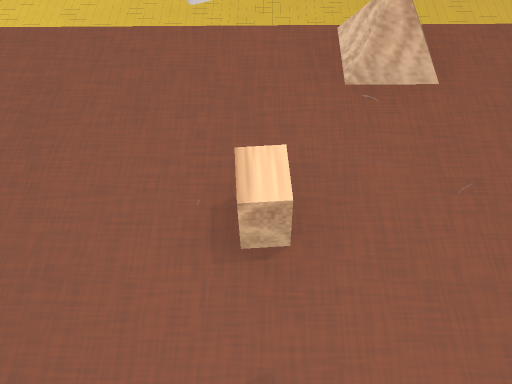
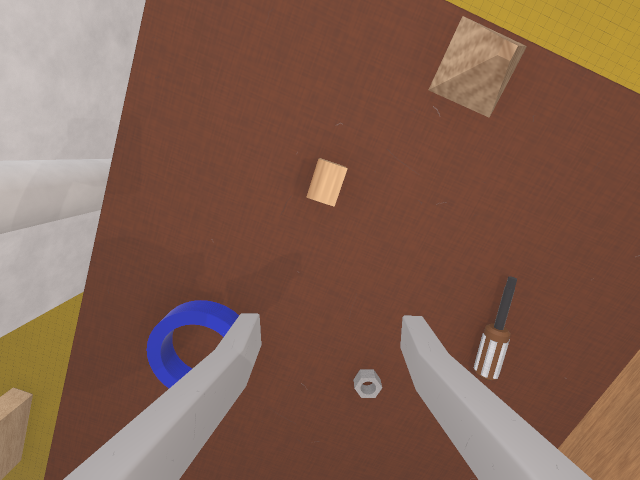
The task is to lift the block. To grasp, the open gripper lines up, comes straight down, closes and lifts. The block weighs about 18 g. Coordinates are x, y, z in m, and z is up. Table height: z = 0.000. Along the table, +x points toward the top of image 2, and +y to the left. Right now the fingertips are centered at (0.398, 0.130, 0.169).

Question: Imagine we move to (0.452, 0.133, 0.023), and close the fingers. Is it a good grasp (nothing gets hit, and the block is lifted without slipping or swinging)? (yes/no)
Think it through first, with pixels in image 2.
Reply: Open fingertips: (292, 180) and (364, 180)
Their height above the table: 0.023 m
Way in: clear.
The fingers overlap it by 0.016 m from their tips.
Width at the pads: 0.029 m
Once gripped, the pads press on it head-on.
Weight: about 18 g
Center of mass: (326, 181), 0.001 m horizontally from the middle of where it's gripped
The pads can hold that.
Answer: yes

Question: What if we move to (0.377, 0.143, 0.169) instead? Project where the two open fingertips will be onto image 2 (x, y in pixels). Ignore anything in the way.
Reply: (236, 368) and (370, 371)

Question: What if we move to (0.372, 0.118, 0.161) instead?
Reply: (291, 369) and (419, 371)

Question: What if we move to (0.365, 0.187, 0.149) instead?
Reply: (166, 362) and (281, 365)

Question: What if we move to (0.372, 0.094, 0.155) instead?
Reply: (340, 363) and (465, 365)

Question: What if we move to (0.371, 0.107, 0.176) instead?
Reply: (311, 393) and (454, 396)

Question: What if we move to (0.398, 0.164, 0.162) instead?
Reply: (191, 320) and (323, 322)

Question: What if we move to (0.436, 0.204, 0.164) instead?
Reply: (89, 243) and (230, 244)
